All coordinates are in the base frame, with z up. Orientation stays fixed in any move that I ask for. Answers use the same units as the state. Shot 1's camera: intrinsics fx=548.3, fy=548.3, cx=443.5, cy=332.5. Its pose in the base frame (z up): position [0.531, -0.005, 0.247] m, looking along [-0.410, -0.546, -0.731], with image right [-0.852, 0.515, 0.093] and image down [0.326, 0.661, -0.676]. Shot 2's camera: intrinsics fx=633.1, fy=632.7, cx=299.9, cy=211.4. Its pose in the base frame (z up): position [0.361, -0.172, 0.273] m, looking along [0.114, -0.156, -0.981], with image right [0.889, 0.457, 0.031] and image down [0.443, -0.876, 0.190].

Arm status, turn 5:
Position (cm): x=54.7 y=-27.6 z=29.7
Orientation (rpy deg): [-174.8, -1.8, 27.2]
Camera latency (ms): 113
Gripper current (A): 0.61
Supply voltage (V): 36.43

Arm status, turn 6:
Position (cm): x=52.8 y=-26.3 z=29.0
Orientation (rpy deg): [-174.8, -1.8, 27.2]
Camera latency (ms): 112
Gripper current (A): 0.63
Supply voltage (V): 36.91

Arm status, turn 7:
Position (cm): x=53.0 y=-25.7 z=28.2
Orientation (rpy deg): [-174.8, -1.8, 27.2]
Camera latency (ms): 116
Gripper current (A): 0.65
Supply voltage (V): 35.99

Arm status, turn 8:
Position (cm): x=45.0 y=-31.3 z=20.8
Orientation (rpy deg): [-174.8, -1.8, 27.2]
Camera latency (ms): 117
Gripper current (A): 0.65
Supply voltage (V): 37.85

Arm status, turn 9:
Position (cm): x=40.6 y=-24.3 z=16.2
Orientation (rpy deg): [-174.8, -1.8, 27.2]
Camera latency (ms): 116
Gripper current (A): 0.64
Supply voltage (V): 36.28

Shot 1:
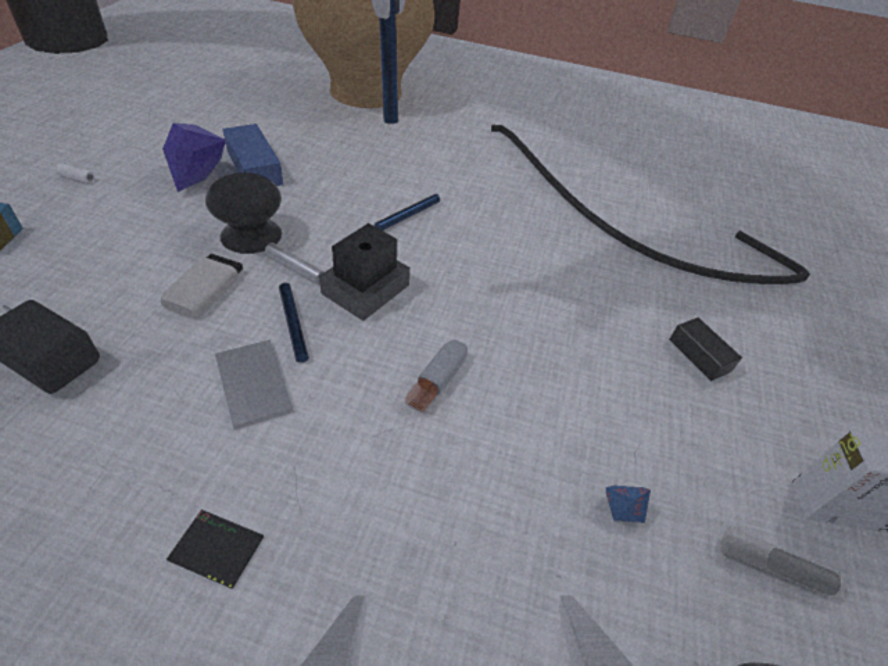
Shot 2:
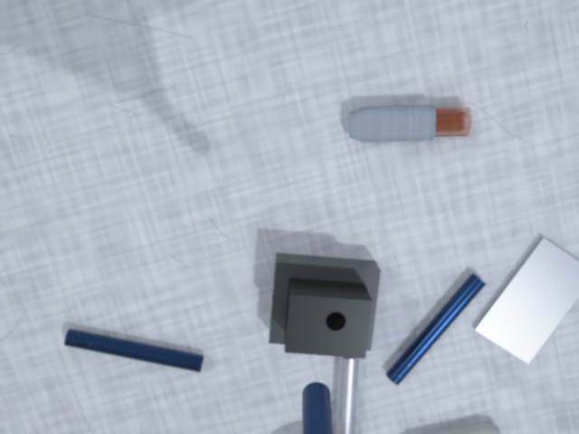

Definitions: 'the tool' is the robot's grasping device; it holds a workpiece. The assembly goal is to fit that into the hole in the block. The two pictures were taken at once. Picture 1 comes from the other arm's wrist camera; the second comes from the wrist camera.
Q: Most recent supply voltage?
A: 36.28 V

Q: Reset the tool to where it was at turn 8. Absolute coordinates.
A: x=45.0 y=-31.3 z=20.8

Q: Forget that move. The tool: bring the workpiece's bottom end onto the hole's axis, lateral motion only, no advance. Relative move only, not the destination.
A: x=1.4 y=-0.2 z=0.0

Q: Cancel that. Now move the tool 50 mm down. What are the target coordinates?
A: x=40.6 y=-24.3 z=11.2
